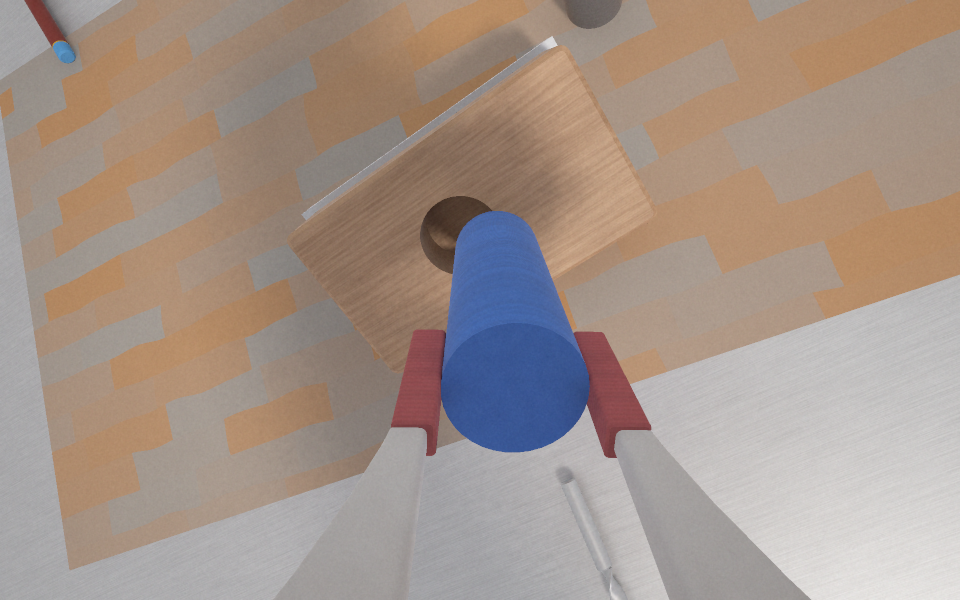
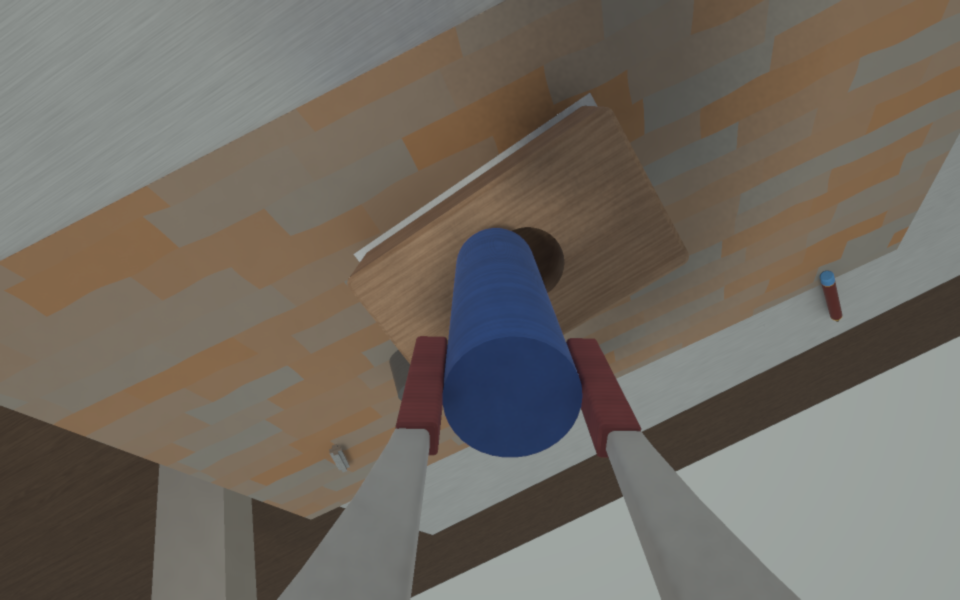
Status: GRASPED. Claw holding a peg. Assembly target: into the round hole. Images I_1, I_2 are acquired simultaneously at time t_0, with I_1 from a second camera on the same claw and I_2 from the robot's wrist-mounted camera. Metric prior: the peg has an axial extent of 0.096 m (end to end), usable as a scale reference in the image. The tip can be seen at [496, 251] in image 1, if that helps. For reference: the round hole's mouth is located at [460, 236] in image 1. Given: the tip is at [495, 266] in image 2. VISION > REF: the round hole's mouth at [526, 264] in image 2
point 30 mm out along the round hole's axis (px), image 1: [458, 260]
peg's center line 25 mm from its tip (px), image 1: [499, 274]
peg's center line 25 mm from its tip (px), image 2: [497, 288]
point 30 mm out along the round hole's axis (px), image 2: [534, 289]
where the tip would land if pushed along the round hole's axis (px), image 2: [494, 258]
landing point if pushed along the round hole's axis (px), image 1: [495, 243]
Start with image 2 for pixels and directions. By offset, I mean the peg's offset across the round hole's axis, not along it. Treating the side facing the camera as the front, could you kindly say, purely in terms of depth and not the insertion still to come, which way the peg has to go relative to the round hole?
Toward the back
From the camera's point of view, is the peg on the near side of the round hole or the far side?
The near side.
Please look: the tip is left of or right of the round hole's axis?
left
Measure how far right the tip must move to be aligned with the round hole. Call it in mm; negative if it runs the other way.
12.1
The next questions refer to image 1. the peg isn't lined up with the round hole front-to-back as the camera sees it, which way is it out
back, away from the camera
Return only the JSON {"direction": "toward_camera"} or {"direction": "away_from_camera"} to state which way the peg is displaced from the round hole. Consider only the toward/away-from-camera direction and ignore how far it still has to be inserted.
{"direction": "away_from_camera"}
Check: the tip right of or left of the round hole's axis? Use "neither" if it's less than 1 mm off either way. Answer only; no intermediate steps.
right
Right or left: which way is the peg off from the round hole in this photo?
It's off to the right.
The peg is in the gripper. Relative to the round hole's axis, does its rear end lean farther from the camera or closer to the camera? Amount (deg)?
0.0 degrees
